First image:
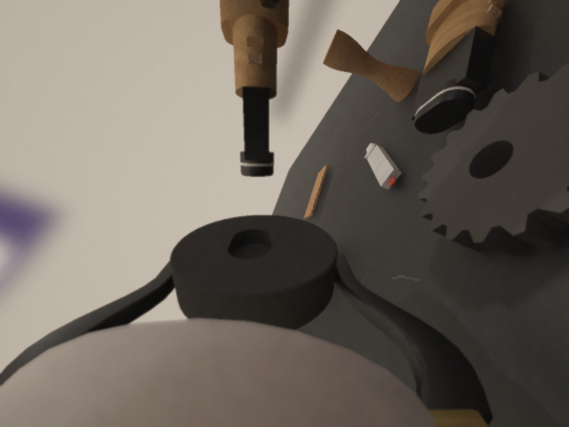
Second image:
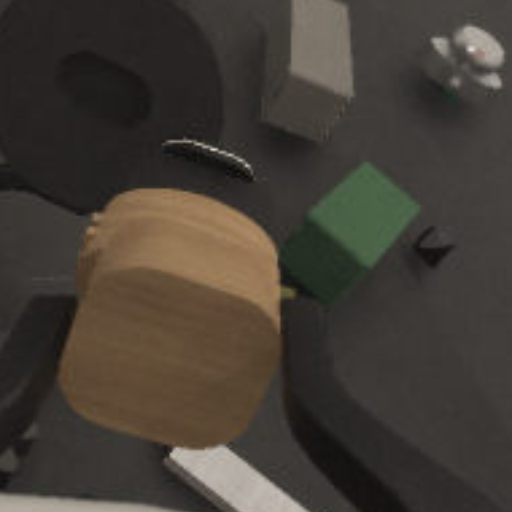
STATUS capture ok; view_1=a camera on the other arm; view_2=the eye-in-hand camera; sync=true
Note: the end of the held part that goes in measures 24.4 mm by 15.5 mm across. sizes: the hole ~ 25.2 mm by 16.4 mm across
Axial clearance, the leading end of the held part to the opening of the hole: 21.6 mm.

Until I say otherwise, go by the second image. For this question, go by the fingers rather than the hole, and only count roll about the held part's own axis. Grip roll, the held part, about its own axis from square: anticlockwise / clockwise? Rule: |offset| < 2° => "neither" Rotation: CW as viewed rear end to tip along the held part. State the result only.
clockwise
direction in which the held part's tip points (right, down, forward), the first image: [-0.02, 0.95, 0.32]
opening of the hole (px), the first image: (251, 242)
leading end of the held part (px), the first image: (257, 173)
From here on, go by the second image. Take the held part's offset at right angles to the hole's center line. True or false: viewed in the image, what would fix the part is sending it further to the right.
False
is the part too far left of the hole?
no
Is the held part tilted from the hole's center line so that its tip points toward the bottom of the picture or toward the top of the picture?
up
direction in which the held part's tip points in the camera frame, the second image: [-0.01, -0.36, 0.93]
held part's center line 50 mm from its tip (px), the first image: (255, 52)
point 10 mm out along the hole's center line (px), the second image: (92, 100)
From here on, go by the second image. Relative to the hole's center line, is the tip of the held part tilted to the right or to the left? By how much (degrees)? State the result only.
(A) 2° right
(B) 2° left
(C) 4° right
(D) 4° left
B
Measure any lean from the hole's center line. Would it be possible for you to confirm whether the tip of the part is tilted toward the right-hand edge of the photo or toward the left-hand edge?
It is tilted toward the left-hand edge.
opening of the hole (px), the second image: (102, 91)
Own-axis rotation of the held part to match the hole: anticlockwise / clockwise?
clockwise
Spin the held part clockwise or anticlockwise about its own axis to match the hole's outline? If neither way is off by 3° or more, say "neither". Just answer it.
clockwise
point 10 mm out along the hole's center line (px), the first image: (250, 218)
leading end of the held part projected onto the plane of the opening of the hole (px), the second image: (212, 144)
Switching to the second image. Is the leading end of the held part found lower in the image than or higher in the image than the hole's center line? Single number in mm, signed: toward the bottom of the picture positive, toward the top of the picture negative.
14
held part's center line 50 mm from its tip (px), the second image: (183, 284)
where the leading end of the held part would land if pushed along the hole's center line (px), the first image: (259, 215)
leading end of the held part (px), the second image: (203, 172)
